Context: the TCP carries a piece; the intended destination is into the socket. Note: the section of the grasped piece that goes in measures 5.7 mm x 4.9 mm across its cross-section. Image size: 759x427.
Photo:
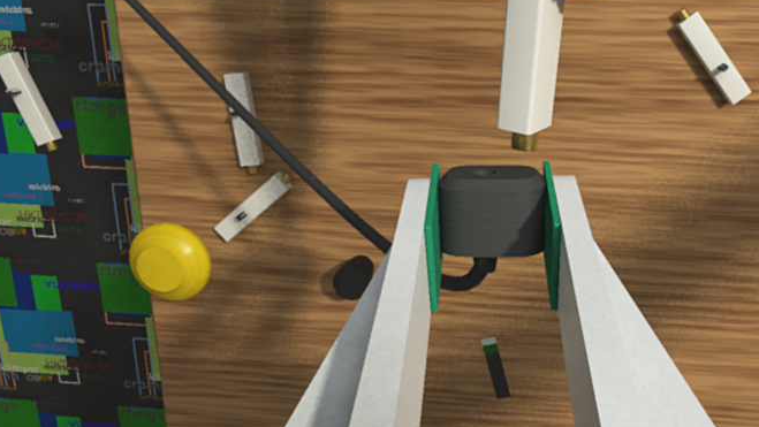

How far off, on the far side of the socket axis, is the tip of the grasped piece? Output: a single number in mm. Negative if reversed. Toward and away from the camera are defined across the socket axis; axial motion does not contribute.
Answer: 1.8
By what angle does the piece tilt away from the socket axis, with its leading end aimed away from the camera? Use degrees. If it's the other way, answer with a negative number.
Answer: 7
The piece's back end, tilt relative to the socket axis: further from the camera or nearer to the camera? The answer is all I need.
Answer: Nearer
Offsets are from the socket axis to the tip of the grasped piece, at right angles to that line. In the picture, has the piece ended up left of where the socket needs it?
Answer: No
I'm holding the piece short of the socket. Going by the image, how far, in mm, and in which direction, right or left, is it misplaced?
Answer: 8.0 mm, right
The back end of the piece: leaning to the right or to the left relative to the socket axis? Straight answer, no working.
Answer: Right
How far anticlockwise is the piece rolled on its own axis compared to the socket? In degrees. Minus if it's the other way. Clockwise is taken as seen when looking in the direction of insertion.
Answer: -28
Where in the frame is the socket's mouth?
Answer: (484, 172)
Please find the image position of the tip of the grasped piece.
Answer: (522, 147)
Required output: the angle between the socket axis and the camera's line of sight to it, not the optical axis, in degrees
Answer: 78
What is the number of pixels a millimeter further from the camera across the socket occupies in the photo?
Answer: 1.0
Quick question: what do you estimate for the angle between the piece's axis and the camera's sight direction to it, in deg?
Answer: 73
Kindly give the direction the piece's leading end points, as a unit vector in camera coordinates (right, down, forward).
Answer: [-0.07, 0.91, 0.41]
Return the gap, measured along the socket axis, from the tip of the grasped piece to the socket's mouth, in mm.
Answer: 4.8
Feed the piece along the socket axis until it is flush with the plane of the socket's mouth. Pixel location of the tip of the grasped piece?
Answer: (522, 170)
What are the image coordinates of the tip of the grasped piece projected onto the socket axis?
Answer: (483, 149)
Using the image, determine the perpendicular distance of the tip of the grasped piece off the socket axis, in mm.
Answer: 8.3
